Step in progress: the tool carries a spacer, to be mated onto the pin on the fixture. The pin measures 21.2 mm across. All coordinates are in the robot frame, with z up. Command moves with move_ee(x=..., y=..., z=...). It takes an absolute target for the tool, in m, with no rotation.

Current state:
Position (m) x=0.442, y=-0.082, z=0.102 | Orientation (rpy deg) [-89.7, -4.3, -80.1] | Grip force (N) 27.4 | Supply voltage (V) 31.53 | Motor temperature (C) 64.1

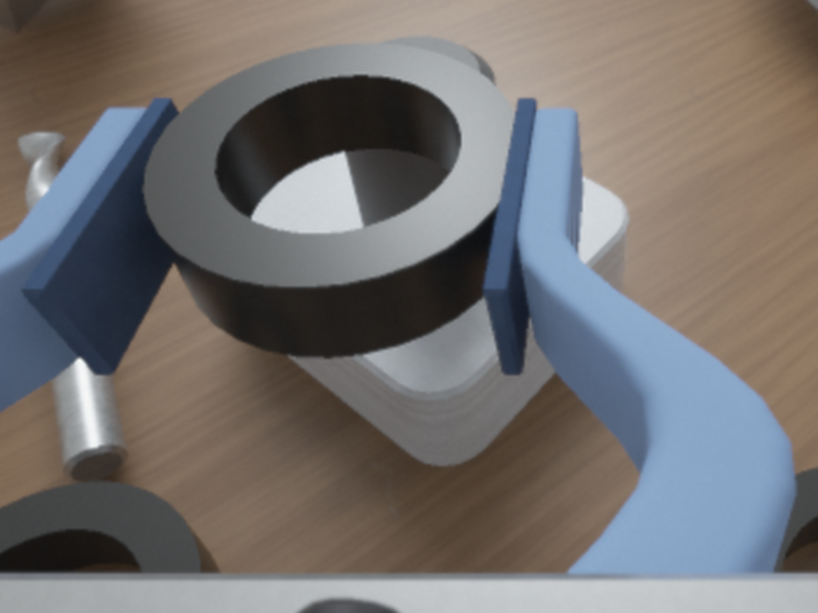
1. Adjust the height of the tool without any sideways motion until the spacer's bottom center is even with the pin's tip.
move_ee(x=0.442, y=-0.082, z=0.102)
